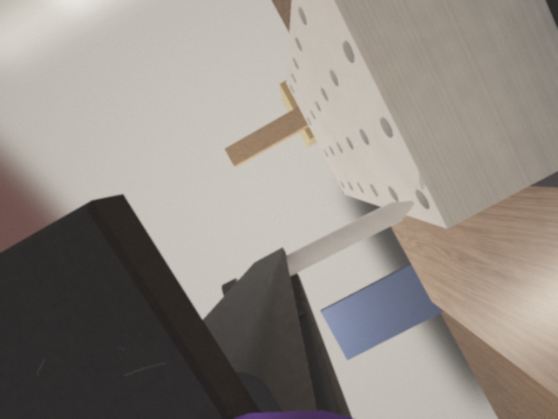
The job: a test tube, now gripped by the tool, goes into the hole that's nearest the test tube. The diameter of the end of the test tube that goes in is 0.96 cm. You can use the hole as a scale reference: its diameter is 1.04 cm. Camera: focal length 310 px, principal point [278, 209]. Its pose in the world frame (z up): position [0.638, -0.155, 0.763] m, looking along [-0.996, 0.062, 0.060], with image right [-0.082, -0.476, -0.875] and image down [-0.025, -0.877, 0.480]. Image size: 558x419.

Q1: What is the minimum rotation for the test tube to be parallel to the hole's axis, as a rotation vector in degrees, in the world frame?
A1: [2, -2, 0]
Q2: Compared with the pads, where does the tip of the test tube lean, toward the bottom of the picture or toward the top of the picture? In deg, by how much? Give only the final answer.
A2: 2 degrees down
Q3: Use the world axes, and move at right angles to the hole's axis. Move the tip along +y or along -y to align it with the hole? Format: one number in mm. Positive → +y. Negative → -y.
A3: 0
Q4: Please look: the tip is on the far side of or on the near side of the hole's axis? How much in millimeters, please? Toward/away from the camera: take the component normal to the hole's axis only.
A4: 1 mm to the far side
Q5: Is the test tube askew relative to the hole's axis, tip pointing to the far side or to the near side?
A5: far side
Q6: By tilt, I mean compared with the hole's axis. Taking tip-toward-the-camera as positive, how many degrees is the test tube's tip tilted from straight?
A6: -3 degrees
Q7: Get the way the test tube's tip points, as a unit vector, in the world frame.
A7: [-0.04, -0.03, -1.00]
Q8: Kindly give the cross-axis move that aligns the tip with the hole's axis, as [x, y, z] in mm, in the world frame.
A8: [1.1, -0.5, 0.0]
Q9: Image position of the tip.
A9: [412, 202]
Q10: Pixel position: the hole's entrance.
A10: [422, 199]
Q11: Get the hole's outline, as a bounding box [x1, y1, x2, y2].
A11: [415, 189, 429, 209]
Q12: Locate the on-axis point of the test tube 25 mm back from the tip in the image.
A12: [364, 227]
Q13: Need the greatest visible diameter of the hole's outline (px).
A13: 23
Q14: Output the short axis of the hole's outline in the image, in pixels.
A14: 8
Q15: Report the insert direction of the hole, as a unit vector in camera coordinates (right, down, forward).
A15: [0.88, -0.48, -0.06]
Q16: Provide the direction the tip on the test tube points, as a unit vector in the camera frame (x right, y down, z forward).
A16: [0.89, -0.45, -0.02]
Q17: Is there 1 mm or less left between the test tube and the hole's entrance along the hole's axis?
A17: no
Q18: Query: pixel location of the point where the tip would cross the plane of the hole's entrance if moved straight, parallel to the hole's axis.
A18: [420, 198]
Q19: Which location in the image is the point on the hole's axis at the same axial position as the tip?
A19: [414, 203]
